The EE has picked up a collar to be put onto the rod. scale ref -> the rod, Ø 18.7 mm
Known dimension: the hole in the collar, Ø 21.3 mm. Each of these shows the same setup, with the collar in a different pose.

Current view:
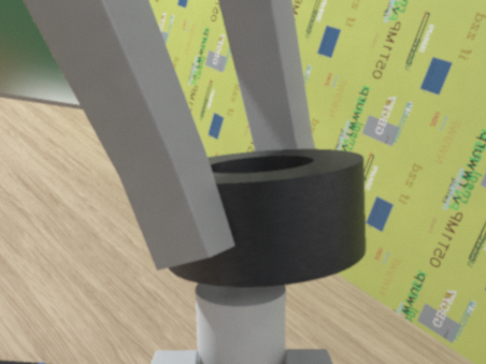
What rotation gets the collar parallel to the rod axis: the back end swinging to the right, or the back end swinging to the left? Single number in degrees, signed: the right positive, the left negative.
+4
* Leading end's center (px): (265, 254)
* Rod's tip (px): (240, 287)

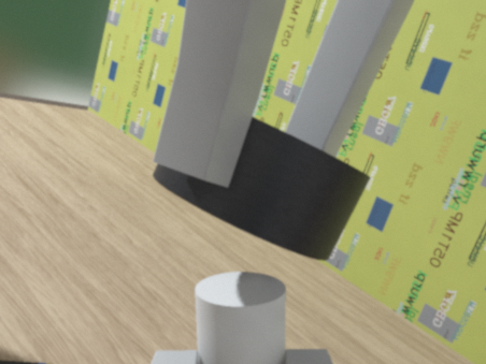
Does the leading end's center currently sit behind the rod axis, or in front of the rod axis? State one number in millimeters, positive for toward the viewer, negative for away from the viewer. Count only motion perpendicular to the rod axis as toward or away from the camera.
-5.1
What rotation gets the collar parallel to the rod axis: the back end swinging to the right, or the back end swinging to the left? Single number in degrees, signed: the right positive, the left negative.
-27
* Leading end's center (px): (240, 216)
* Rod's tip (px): (240, 287)
